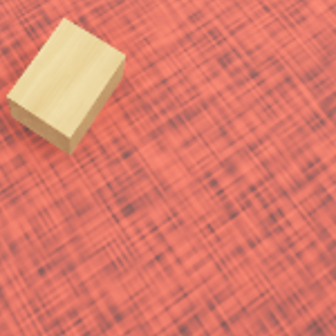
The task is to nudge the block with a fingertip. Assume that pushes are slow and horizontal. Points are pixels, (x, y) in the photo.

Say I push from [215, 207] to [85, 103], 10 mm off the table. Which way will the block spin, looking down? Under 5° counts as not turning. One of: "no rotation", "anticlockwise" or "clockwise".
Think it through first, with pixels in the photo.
In the photo, it goes mostly left.
The center of mass is at [67, 86].
The push's line passes through the center of mass.
Pushing left, through the center of mass, slides it with almost no turn.
Answer: no rotation
